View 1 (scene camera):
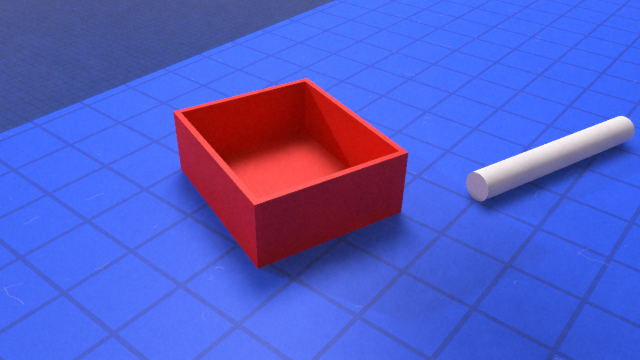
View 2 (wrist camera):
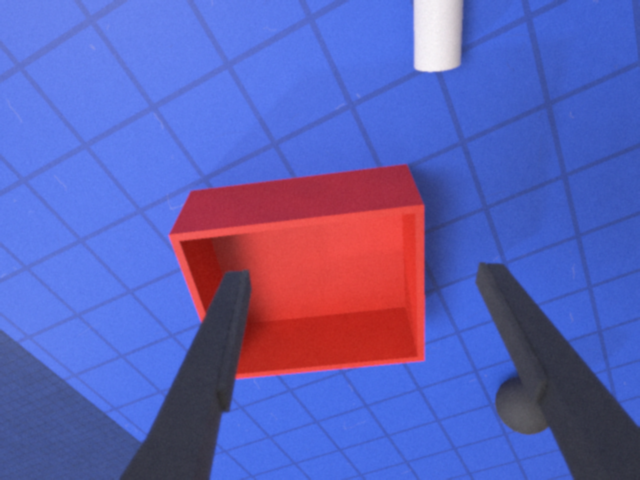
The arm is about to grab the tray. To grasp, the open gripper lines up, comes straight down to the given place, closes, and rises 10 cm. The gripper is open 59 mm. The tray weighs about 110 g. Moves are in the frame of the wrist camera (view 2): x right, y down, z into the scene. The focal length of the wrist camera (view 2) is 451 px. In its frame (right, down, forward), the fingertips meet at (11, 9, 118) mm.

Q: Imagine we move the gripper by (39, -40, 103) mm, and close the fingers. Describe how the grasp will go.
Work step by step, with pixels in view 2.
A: Open fingertips: (363, 178) and (483, 174)
Their height above the table: 32 mm
Way in: clear.
Between the pads: nothing. They close 4 mm to the side of it.
Answer: The fingers miss it, and close on air.
